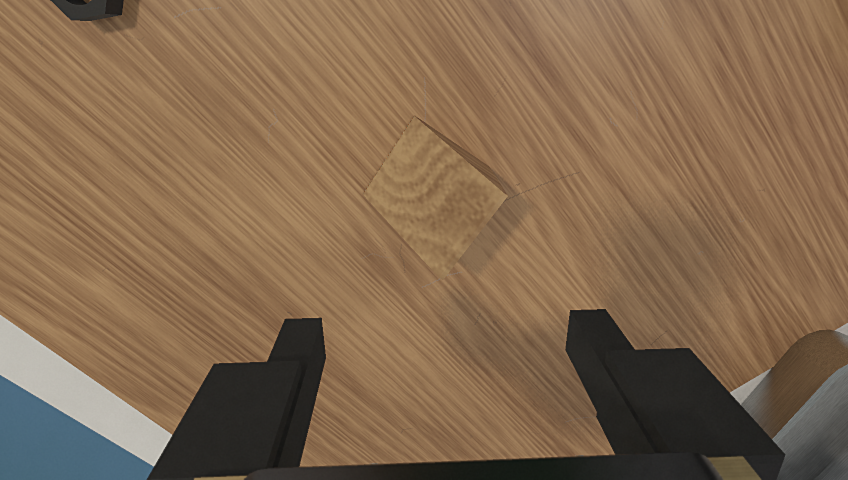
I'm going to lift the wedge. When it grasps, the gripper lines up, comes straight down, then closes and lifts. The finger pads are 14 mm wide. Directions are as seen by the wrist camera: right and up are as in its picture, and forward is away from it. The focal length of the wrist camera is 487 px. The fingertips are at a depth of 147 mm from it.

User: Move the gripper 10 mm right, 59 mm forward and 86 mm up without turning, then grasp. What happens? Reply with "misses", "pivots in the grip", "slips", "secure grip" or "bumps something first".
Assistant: misses

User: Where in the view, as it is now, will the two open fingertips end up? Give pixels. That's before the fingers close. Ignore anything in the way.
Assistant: (377, 104) and (549, 101)

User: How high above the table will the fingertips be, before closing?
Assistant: 31 mm
